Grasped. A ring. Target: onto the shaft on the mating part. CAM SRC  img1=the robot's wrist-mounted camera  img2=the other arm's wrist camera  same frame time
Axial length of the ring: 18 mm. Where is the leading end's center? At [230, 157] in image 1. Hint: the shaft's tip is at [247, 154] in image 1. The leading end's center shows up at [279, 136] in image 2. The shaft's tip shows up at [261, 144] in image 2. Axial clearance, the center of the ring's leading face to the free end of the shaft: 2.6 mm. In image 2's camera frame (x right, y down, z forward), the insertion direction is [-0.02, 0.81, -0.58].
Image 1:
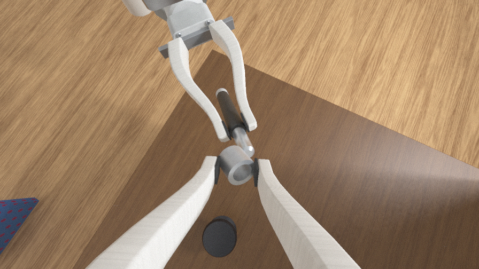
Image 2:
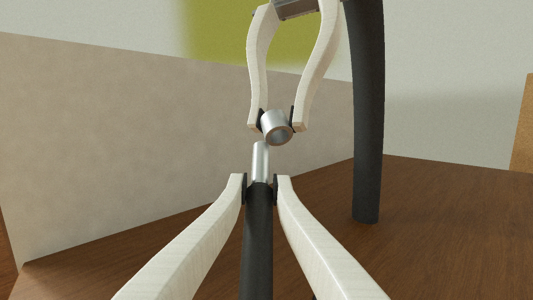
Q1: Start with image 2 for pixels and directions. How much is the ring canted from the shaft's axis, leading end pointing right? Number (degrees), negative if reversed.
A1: 14
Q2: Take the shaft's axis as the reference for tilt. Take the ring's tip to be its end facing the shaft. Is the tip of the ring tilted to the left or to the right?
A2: The tip is tilted to the right.
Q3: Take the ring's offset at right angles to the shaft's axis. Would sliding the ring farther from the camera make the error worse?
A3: No
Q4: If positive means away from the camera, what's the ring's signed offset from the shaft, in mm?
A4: -5 mm
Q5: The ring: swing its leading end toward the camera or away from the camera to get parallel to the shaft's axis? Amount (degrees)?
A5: away, 5°
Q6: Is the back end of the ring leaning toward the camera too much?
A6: No
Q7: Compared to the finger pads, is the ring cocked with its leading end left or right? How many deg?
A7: right, 29°
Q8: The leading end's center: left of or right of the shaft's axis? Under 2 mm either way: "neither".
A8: right
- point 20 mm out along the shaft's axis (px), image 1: [255, 172]
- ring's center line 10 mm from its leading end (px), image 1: [237, 165]
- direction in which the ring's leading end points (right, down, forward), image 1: [-0.46, -0.46, 0.76]
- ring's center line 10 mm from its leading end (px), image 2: [275, 126]
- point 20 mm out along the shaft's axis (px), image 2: [262, 122]
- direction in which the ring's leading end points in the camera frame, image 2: [0.22, 0.74, -0.64]
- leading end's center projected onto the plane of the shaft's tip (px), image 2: [279, 139]
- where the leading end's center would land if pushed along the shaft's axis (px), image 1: [230, 155]
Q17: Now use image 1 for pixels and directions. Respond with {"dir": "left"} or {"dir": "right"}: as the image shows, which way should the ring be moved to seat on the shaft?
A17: {"dir": "right"}
